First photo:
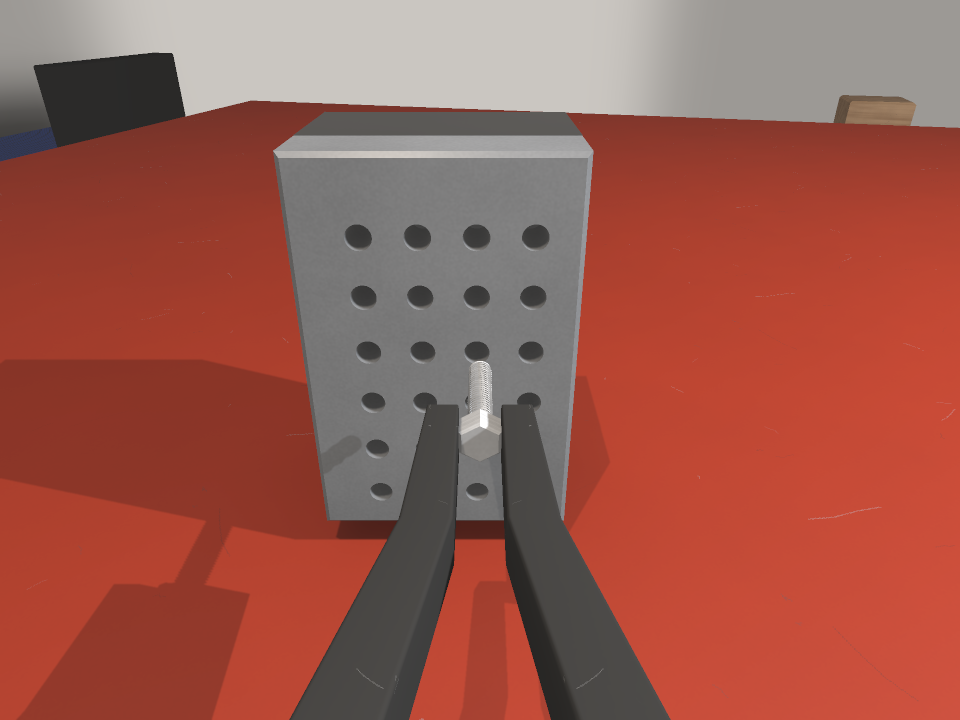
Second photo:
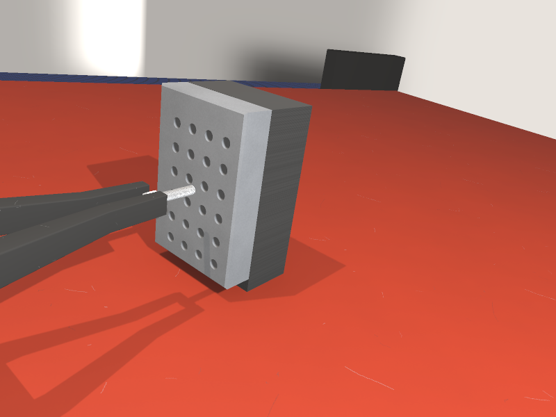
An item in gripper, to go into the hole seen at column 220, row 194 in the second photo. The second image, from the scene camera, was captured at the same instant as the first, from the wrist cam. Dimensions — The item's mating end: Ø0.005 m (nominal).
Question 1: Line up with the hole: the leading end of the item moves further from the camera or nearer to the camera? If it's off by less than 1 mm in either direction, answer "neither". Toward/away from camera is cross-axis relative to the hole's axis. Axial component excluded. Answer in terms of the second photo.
Nearer
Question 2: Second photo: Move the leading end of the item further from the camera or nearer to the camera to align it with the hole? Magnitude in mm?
Nearer, 10.0 mm
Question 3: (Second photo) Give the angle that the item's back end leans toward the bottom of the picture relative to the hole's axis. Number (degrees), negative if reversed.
0
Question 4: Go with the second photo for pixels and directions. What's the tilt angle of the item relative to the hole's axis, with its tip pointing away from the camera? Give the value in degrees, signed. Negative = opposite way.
0
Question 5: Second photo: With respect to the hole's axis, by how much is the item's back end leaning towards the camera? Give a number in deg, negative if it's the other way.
0
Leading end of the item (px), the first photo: [479, 370]
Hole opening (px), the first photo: [530, 352]
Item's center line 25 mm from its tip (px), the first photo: [479, 437]
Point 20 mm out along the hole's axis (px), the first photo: [537, 399]
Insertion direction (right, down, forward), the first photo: [0.00, -0.48, 0.88]
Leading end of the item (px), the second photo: [192, 189]
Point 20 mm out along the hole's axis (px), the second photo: [189, 203]
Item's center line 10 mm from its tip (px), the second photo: [176, 193]
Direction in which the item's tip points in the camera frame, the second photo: [0.65, -0.22, 0.73]
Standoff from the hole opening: 8.7 mm
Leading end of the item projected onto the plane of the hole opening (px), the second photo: [205, 186]
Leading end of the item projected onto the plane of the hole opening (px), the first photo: [479, 351]
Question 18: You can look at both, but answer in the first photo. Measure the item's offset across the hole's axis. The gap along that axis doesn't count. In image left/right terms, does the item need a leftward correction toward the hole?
No
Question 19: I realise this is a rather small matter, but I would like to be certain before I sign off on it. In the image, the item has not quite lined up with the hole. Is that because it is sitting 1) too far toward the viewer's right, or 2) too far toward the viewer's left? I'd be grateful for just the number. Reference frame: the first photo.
2
